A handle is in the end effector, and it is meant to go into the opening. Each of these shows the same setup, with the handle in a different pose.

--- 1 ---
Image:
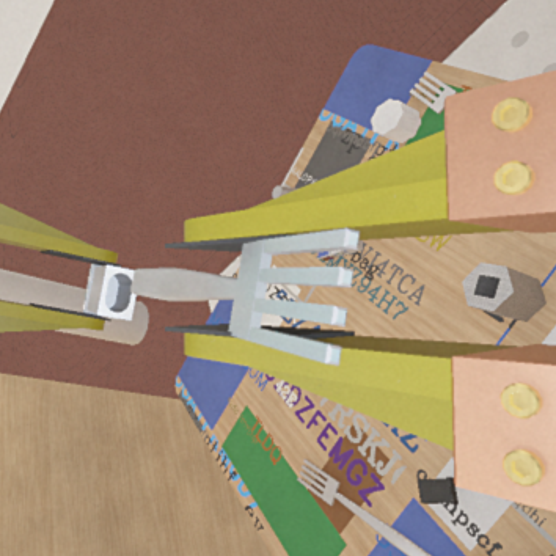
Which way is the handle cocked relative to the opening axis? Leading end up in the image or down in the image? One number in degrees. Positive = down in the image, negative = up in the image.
-0.9

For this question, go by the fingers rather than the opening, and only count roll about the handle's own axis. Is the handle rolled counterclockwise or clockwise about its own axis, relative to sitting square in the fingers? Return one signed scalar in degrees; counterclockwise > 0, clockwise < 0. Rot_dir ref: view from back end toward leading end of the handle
-10.0
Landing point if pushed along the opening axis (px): (126, 281)

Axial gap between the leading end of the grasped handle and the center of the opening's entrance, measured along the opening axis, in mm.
Can't tell exactly when looking along the axis: probably 0 to 21 mm. A side view would settle it.

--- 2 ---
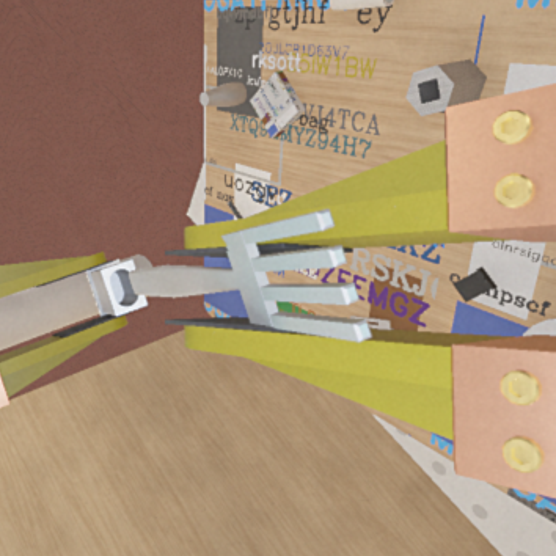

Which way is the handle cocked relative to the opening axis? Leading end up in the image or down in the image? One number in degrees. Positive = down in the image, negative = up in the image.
0.0

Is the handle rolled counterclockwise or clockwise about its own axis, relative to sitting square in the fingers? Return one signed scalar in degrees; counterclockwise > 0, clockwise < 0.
19.1
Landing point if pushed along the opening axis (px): (122, 282)

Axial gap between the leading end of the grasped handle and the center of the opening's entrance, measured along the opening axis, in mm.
Can't tell exactly when looking along the axis: probably 2 to 28 mm. A side view would settle it.

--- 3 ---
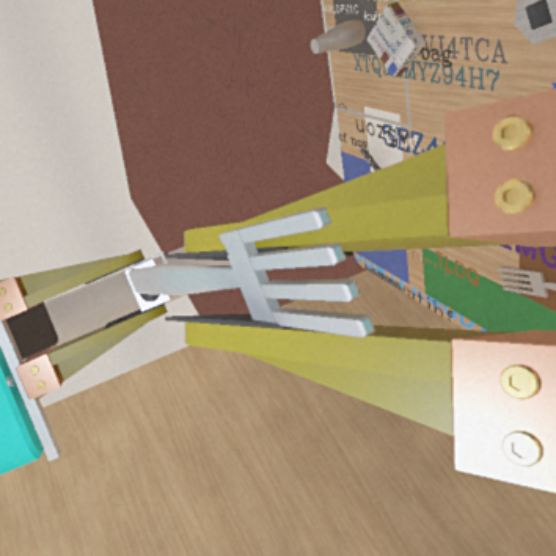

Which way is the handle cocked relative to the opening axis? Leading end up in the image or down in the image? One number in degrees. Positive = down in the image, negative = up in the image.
5.9

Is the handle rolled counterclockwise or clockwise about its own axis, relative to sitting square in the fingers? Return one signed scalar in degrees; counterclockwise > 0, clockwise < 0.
22.7
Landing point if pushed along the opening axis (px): (151, 270)

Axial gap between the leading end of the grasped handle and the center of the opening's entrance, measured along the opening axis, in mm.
Can't tell exactly when looking along the axis: probably 27 to 55 mm. A side view would settle it.

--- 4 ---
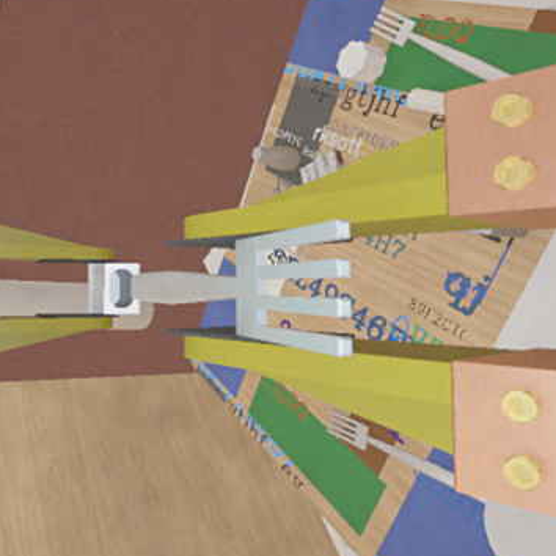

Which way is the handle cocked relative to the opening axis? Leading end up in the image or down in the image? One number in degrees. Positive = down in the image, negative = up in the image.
0.0

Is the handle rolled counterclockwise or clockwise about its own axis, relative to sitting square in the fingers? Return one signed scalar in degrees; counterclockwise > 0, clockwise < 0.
0.0
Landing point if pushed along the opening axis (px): (126, 287)

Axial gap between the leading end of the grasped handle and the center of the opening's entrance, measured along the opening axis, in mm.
Can't tell exactly when looking along the axis: probably 0 to 20 mm. A side view would settle it.
